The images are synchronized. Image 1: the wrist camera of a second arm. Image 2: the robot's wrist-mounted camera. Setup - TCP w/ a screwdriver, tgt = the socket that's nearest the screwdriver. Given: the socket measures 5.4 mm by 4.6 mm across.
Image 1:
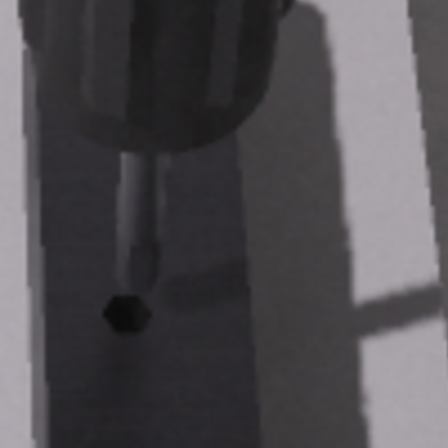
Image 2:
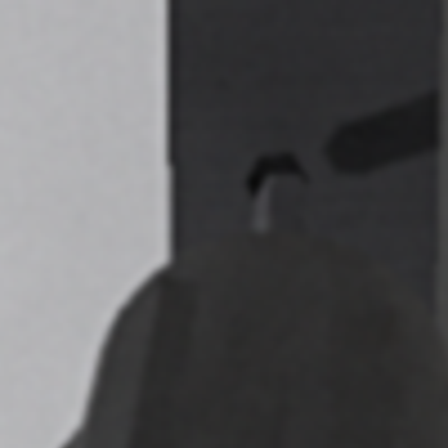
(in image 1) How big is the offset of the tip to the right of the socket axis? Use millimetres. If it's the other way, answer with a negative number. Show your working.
Tip at [136, 277], socket at [127, 314]
Gap along the axis ≈ 6.5 mm
Pushed straight in, it lands at [130, 311]
Its miss has a component of 2.2 px to the right
Scale that way ≈ 9.66 px/mm
Offset = 2.2 / 9.66 = 0.2 mm
Answer: 0.2
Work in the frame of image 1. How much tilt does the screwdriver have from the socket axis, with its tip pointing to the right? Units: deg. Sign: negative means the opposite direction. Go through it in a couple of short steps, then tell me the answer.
Tip at [136, 277]
30 mm back along its center line: [147, 118]
If it were straight, that would be at [168, 106]
The difference has a component of 18.8 px to the left
At about 10.69 px/mm, that's 18.8 / 10.69 = 1.8 mm
Its tail end leans asin(1.8 / 30) = 3° that way, so its tip points to the right
Answer: 3
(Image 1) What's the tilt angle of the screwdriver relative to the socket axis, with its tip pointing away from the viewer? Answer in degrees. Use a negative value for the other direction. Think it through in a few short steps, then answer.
Tip at [136, 277]
30 mm back along its center line: [147, 118]
If it were straight, that would be at [168, 106]
The difference has a component of 14.3 px toward the viewer
At about 8.55 px/mm, that's 14.3 / 8.55 = 1.7 mm
Its tail end leans asin(1.7 / 30) = 3° that way, so its tip points away from the viewer
Answer: 3
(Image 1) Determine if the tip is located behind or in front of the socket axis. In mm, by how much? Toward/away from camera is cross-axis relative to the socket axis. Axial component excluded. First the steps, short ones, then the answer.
Image 1: tip at [136, 277], socket at [127, 314]
Image 2: tip at [285, 198], socket at [277, 181]
Let g be the gap along the axis, d the offset away from image 1's camera, and s the offset to the right in image 1
s ≈ 0.2 mm
In image 1 it looks 3.9 mm out along the axis: 0.54 g + 0.84 d = 3.9
In image 2 it looks 1.4 mm out along the axis: 0.26 g - 0.9 d + 0.36 s = 1.4
Solving: g = 6.6 mm, d = 0.4 mm
Answer: Behind, 0.4 mm
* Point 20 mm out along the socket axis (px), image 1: [147, 207]
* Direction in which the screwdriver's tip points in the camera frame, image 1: [0.09, 0.51, 0.85]
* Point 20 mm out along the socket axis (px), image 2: [290, 253]
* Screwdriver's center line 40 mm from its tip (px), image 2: [274, 399]
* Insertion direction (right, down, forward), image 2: [-0.04, -0.25, 0.97]
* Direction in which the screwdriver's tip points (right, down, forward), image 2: [0.03, -0.29, 0.96]
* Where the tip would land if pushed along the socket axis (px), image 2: [280, 176]
